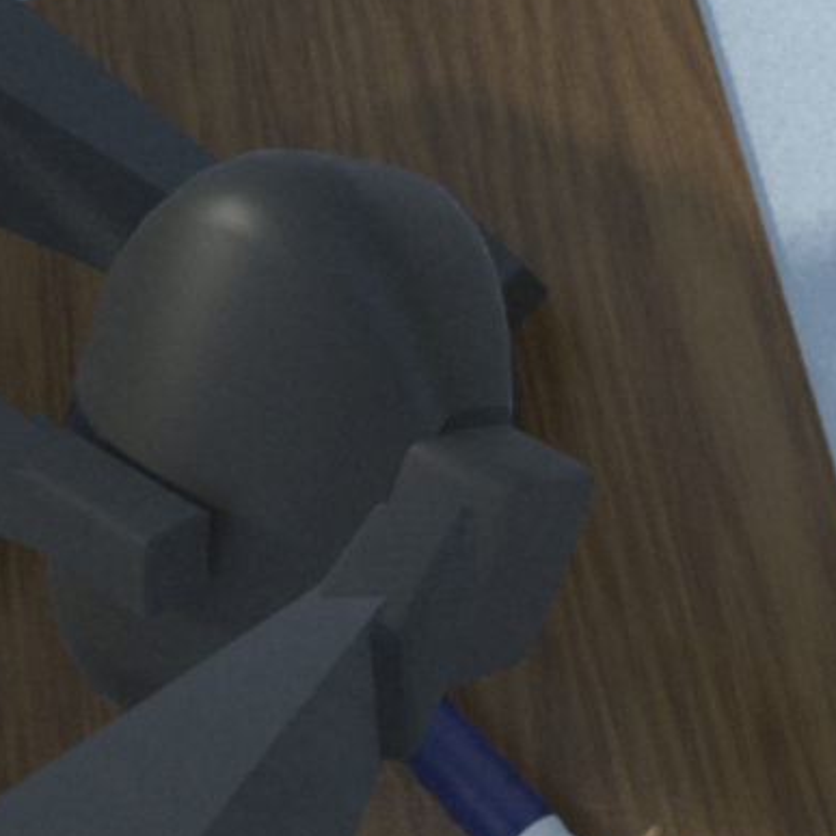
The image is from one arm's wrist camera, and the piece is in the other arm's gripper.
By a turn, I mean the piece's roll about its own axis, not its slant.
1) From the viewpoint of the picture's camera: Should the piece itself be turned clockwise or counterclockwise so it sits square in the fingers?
Counterclockwise
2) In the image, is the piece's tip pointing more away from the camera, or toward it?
Toward
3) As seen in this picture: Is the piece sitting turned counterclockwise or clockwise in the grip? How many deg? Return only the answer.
Clockwise, 21 degrees
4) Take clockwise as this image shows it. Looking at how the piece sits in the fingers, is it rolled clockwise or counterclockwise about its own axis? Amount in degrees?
Clockwise, 21 degrees
